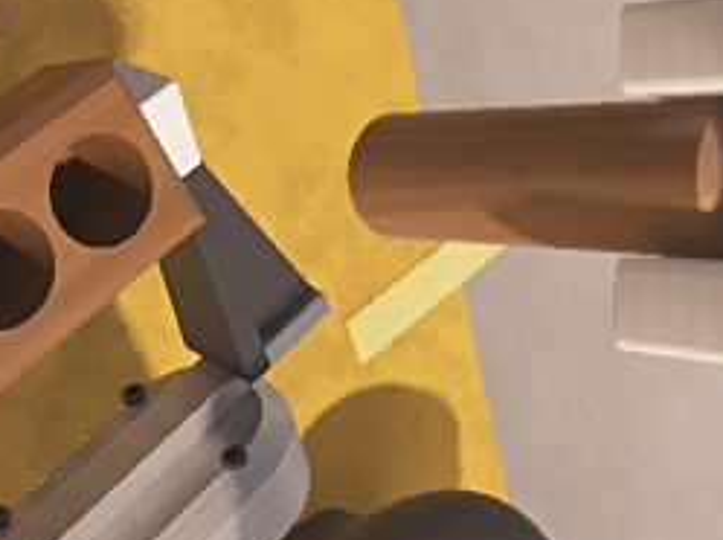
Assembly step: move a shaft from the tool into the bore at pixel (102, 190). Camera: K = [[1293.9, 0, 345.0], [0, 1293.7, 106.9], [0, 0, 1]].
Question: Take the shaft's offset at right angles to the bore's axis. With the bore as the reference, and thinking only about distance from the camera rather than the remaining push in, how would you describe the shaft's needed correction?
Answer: Closer to the camera
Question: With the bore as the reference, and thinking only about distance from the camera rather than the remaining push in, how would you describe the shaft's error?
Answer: Further from the camera than the target
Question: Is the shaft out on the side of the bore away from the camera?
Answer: Yes
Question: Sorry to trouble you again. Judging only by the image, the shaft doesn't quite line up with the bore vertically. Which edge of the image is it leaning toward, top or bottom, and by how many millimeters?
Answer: Top, 2.9 mm
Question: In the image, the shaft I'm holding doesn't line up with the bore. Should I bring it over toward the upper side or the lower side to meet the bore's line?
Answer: lower
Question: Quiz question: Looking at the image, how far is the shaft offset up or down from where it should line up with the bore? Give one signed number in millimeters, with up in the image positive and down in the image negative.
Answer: +2.9 mm
